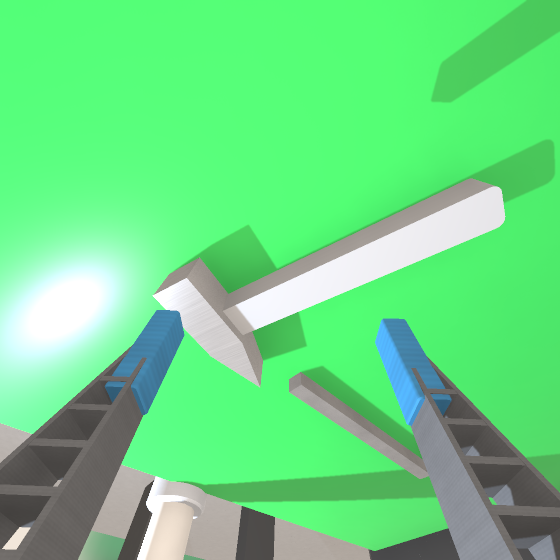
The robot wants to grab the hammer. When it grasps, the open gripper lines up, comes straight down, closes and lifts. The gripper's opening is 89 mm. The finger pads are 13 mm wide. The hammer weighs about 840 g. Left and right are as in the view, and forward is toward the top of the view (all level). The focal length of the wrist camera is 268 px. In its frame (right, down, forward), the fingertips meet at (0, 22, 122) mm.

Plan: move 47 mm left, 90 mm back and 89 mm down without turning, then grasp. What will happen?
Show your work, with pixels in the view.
Open fingertips: (182, 335) and (279, 339)
Their height above the table: 7 mm
Way in: clear.
The fingers overlap it by 25 mm from their tips.
Width at the pads: 35 mm
Once gripped, the pads press on it about 15° from head-on.
Weight: about 840 g
Center of mass: (227, 315), 32 mm horizontally from the middle of where it's gripped
That's more twist than the pads can resist.
Answer: It swings in the fingers, since they grip too far from its center of mass.

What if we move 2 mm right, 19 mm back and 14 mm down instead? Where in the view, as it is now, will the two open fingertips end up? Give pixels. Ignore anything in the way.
(201, 334) and (367, 340)

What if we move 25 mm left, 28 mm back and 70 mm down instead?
(188, 289) and (309, 293)

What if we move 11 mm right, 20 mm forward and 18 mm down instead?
(210, 267) and (397, 273)

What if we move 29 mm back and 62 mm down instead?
(219, 297) and (344, 302)
